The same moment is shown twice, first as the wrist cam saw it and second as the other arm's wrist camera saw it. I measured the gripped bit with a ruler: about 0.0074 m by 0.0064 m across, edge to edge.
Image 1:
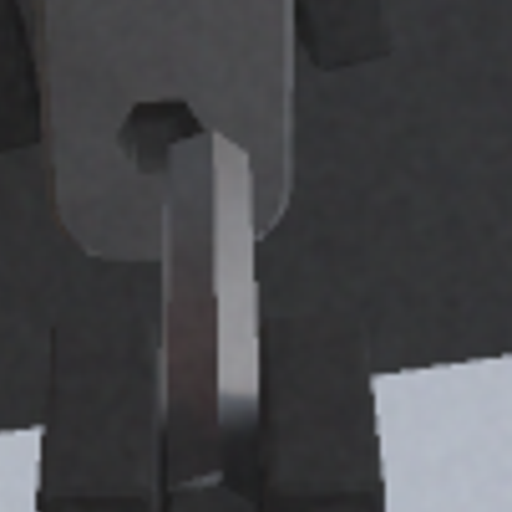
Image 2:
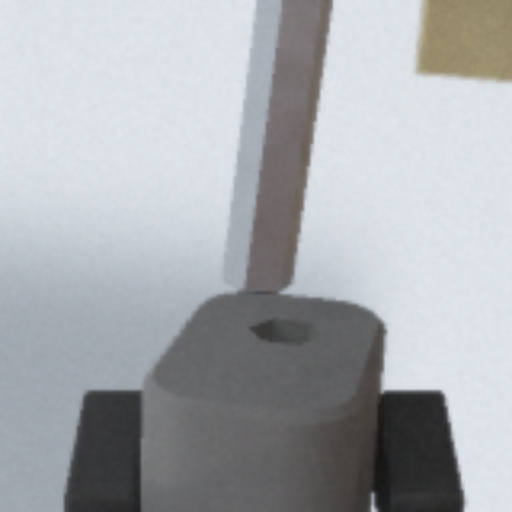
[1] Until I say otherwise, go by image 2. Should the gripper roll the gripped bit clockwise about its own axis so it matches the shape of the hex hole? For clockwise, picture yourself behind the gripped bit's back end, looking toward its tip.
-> yes
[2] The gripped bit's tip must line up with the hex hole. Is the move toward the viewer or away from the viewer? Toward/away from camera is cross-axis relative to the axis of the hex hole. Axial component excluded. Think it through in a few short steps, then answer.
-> Image 2: tip at x=256, y=285, hex hole at x=286, y=331
Image 1: tip at x=206, y=165, hex hole at x=161, y=137
Let g be the gap along the axis, d the offset away from image 2's camera, and s the offset to the right in image 2
s ≈ -3.3 mm
In image 2 it looks 4.6 mm out along the axis: 0.94 g + 0.35 d = 4.6
In image 1 it looks 2.8 mm out along the axis: 0.5 g + 0.86 d + 0.06 s = 2.8
Solving: g = 4.6 mm, d = 0.8 mm
Answer: toward
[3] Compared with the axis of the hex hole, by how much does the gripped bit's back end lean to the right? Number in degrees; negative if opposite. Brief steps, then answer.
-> Tip at x=256, y=285
20 mm back along its center line: x=283, y=90
If it were straight, that would be at x=265, y=89
The difference has a component of 17.3 px to the right
At about 10.32 px/mm, that's 17.3 / 10.32 = 1.7 mm
Its back end leans asin(1.7 / 20) = 5° that way, so its tip points to the left
Answer: 5
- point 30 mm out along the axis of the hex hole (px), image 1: x=190, y=350
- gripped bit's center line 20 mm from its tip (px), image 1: x=208, y=312
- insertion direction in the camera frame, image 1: [-0.10, -0.53, 0.84]
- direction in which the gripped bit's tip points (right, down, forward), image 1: [-0.02, -0.56, 0.83]
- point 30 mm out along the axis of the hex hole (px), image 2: x=302, y=35
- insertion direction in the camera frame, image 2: [-0.05, 0.94, 0.35]
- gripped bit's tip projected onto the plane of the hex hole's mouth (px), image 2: x=254, y=327
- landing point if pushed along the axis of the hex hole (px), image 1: x=201, y=137
